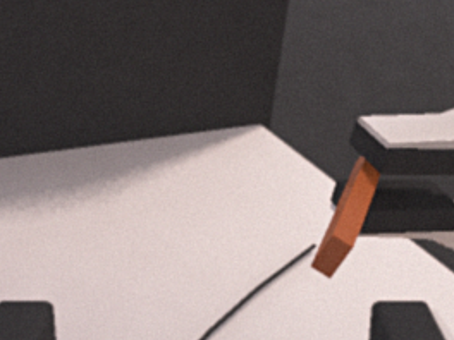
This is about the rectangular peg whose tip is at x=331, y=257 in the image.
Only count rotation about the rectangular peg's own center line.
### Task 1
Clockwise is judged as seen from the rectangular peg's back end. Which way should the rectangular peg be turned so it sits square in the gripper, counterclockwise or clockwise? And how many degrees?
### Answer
clockwise, 14.6°

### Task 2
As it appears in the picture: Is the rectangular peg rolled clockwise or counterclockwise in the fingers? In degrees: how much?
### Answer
clockwise, 14.6°

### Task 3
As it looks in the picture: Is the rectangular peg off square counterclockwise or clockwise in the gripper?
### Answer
clockwise
